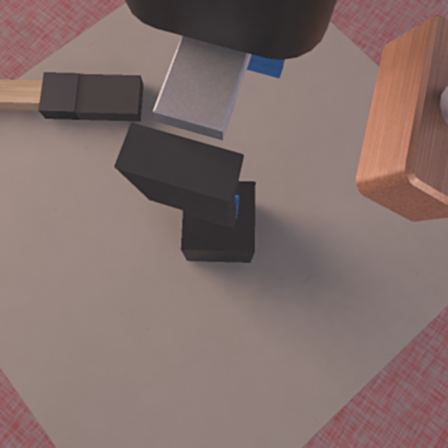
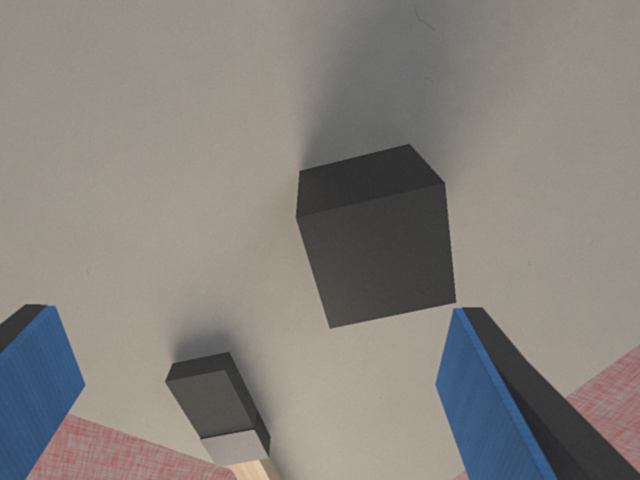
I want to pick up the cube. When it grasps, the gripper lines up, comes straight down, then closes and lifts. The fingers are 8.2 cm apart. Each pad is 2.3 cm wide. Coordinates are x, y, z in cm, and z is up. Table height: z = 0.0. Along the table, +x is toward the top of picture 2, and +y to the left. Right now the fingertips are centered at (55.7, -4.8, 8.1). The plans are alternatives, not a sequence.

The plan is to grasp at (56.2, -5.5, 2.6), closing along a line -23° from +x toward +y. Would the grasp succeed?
No

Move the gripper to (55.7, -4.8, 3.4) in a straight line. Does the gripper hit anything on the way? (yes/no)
yes

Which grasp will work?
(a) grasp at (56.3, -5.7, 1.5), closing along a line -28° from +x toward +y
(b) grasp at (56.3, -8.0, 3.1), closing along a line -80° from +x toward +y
(b)

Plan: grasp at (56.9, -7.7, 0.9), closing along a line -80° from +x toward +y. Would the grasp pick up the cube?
Yes.

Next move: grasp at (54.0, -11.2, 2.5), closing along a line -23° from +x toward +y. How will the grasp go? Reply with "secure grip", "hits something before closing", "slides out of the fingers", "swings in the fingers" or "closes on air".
slides out of the fingers

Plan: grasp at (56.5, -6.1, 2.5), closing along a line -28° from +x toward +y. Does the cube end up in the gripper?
No

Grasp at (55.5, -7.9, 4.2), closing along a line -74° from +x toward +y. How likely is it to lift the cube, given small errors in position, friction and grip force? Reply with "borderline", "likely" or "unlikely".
borderline

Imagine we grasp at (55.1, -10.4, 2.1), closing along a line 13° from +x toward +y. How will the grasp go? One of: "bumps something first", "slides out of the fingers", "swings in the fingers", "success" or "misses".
success

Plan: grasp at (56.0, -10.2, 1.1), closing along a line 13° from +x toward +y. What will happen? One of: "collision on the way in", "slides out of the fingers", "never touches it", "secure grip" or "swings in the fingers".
secure grip

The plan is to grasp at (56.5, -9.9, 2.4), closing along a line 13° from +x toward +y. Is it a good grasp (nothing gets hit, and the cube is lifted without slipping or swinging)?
Yes.

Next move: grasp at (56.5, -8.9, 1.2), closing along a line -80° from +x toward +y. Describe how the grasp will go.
It's held firmly, and lifts cleanly.
